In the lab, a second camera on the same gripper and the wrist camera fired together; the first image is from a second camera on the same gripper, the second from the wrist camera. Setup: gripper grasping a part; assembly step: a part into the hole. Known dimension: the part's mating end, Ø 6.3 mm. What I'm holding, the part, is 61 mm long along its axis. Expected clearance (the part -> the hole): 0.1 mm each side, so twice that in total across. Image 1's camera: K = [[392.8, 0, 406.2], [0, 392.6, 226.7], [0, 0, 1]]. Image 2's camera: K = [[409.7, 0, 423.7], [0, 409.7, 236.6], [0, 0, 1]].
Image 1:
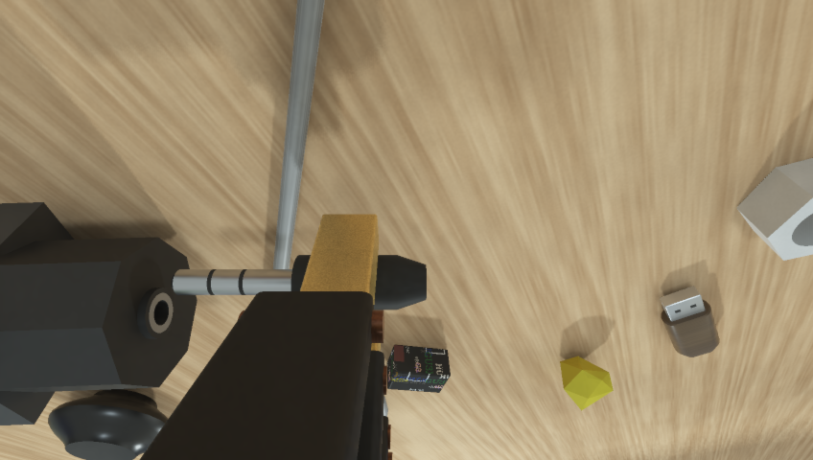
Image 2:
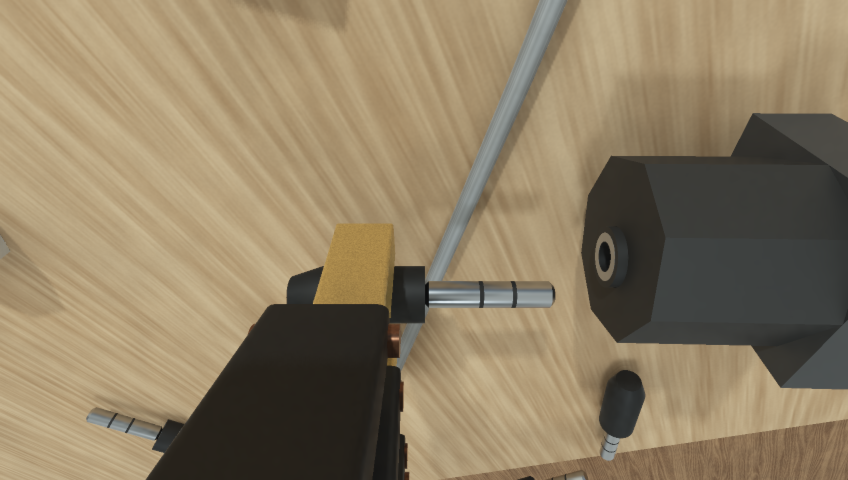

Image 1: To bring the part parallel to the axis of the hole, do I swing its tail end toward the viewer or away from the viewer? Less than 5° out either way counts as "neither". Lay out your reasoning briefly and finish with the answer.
If it were straight, the part would be seen about 61° from end-on
It's seen about 60° from end-on
Its tail end leans 61 - 60 = 1° toward the viewer, so its leading end points away from the viewer
=> neither

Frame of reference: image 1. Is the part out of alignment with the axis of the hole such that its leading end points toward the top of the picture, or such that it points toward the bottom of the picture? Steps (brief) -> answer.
Leading end at [176, 282]
50 mm back along its center line: [380, 282]
If it were straight, that would be at [380, 275]
The difference has a component of 7.1 px toward the bottom of the picture
At about 4.09 px/mm, that's 7.1 / 4.09 = 1.7 mm
Its tail end leans asin(1.7 / 50) = 2° that way, so its leading end points toward the top of the picture
=> up

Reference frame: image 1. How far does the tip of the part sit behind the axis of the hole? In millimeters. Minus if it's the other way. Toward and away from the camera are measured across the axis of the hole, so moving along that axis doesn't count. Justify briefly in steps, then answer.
Image 1: leading end at [176, 282], hole at [161, 312]
Image 2: leading end at [552, 294], hole at [604, 256]
Let g be the gap along the axis, d the offset away from image 1's camera, and s the offset downward in image 1
s ≈ -7.6 mm
In image 1 it looks 2.6 mm out along the axis: 0.86 g + 0.51 d + 0.02 s = 2.6
In image 2 it looks 9.0 mm across the axis (down is positive): -1.0 d + 0.06 s = 9.0
Solving: g = 8.8 mm, d = -9.5 mm
=> -9.5

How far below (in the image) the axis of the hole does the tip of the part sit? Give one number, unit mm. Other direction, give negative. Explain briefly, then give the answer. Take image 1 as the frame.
Leading end at [176, 282], hole at [161, 312]
Gap along the axis ≈ 8.9 mm
Pushed straight in, it lands at [140, 283]
Its miss has a component of 30.1 px toward the top of the picture
Scale that way ≈ 3.99 px/mm
Offset = 30.1 / 3.99 = 7.5 mm
=> -7.5

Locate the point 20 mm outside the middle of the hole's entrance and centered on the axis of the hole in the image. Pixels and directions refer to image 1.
[237, 310]

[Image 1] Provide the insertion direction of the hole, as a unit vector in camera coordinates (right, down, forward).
[-1.00, 0.03, -0.02]

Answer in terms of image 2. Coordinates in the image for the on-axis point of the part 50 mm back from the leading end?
[339, 294]

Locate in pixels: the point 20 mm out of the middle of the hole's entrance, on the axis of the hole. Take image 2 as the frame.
[511, 255]

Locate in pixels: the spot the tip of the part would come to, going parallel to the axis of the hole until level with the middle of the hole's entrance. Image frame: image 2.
[590, 295]
